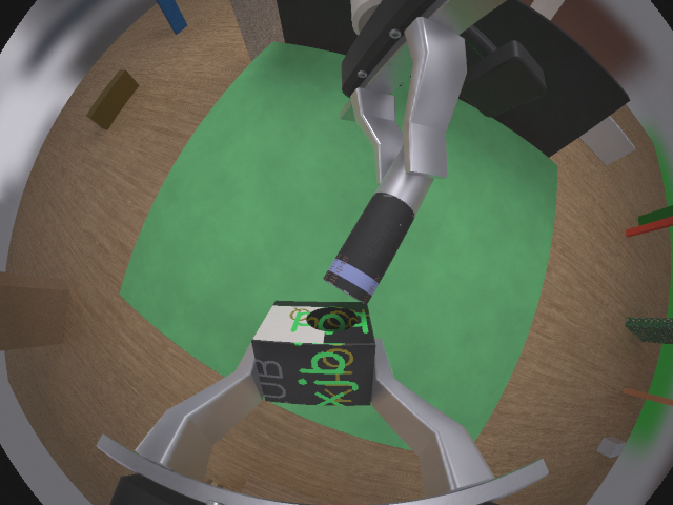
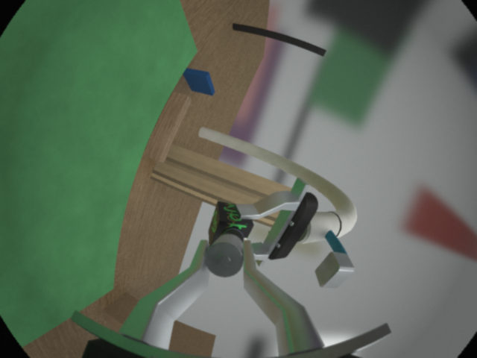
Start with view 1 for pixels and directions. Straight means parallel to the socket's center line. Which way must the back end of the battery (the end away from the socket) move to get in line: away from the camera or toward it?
Toward it
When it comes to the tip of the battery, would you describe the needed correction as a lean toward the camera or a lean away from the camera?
Away
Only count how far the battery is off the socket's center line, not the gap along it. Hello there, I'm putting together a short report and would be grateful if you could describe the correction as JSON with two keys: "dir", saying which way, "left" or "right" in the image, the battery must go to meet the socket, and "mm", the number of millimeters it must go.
{"dir": "left", "mm": 4.6}
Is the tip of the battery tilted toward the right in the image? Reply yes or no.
no
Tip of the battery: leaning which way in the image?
Left
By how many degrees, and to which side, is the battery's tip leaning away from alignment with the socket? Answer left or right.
31 degrees, left
